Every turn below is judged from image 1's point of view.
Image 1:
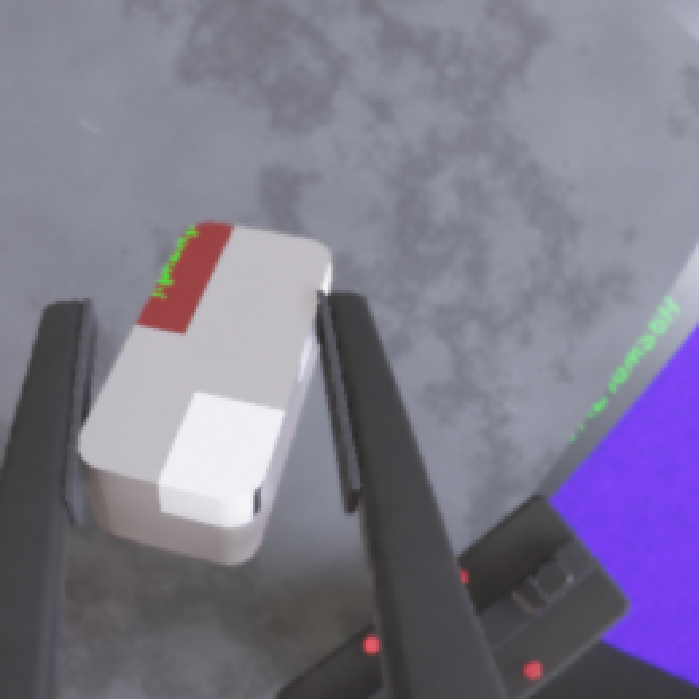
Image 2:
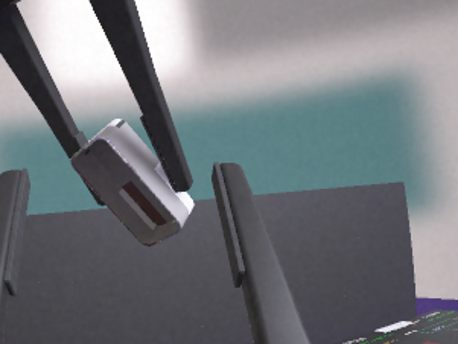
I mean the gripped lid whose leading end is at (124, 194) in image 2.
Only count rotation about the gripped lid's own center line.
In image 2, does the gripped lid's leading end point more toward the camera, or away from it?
Toward
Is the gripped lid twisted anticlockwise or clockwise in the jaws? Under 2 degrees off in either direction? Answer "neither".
Clockwise
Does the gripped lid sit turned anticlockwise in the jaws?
No
